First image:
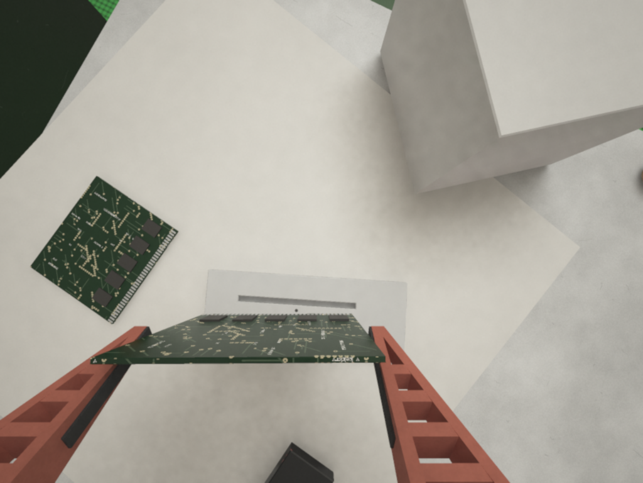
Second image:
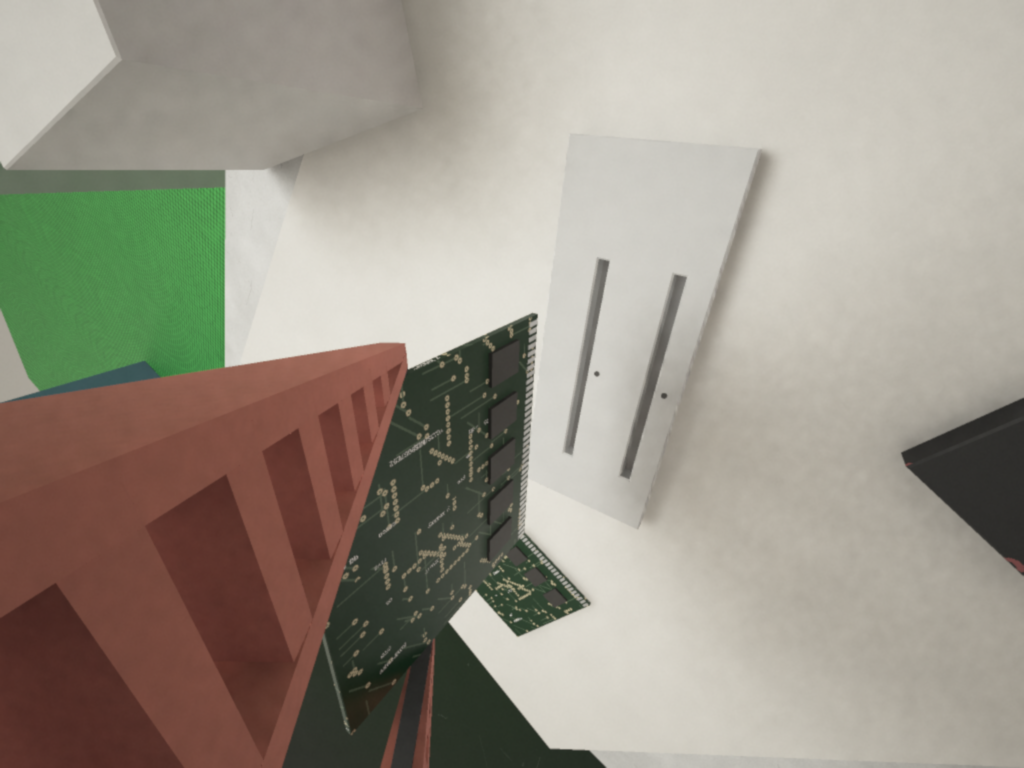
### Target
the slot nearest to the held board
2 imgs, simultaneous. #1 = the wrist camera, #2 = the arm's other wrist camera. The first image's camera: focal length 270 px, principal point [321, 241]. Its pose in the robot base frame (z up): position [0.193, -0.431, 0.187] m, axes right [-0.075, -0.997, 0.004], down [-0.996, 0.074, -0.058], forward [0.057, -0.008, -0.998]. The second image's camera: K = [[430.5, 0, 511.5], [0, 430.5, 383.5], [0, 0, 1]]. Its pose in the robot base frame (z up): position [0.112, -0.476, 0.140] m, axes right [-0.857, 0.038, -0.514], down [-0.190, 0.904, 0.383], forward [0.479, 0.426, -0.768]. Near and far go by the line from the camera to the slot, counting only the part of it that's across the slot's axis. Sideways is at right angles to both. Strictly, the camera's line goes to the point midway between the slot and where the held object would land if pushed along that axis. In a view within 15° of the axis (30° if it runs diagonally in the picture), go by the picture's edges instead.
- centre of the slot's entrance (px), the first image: [296, 302]
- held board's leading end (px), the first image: [277, 315]
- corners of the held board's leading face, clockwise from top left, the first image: [206, 313], [348, 313], [348, 316], [206, 317]
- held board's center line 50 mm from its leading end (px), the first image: [255, 341]
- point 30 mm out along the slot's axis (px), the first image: [292, 311]
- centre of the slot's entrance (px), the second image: [583, 369]
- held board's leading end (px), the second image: [528, 437]
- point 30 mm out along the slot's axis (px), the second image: [545, 404]
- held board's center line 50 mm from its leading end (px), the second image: [400, 547]
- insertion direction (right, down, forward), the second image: [0.51, -0.38, 0.77]
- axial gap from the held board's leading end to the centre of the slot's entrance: 39.8 mm
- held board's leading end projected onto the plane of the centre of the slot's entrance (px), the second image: [581, 384]
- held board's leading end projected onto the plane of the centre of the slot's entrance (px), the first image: [287, 302]

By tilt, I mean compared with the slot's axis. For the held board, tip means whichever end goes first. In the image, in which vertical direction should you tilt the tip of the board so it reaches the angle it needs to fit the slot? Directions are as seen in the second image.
Up

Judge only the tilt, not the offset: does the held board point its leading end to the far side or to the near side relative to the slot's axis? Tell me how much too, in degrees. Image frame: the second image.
near side, 0.9°

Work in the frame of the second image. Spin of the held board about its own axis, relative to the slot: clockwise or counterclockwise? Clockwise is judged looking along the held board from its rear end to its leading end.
counterclockwise

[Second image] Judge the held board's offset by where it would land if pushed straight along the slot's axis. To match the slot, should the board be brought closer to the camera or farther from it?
Closer

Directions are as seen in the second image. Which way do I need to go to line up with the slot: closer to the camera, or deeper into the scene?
Closer to the camera.

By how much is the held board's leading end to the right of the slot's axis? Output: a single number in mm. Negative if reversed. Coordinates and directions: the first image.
-6.3

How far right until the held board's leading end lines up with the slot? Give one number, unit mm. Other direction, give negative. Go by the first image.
6.3
